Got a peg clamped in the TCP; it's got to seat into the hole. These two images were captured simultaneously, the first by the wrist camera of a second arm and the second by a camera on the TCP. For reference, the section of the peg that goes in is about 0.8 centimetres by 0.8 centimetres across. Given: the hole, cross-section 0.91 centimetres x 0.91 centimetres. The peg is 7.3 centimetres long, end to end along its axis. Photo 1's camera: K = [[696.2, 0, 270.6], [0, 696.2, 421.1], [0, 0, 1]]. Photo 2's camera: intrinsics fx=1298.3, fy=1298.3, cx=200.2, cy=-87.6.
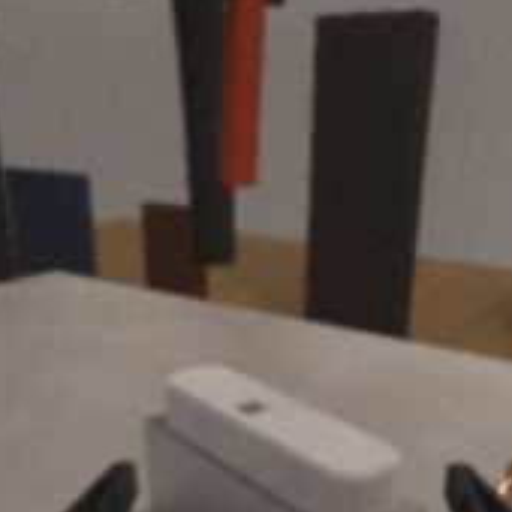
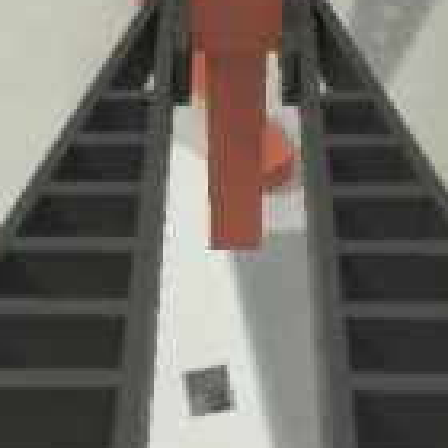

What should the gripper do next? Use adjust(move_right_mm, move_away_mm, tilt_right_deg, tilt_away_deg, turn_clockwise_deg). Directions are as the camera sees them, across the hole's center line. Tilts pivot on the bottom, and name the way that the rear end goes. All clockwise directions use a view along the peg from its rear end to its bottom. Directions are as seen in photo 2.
adjust(-4.8, -1.4, 0, -5, -12)
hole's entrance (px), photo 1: (250, 407)
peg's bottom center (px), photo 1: (238, 184)
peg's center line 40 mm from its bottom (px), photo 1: (244, 27)
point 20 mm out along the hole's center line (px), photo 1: (250, 351)
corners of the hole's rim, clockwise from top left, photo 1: (231, 406), (252, 399), (269, 408), (248, 414)
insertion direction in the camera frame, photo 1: [-0.01, 0.91, 0.42]
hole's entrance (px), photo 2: (209, 390)
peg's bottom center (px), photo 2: (235, 226)
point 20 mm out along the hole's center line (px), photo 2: (208, 354)
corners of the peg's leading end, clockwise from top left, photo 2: (210, 204), (260, 205), (261, 249), (209, 249)
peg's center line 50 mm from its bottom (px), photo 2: (236, 27)
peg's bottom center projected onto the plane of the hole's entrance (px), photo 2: (233, 383)
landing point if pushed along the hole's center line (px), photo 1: (239, 411)
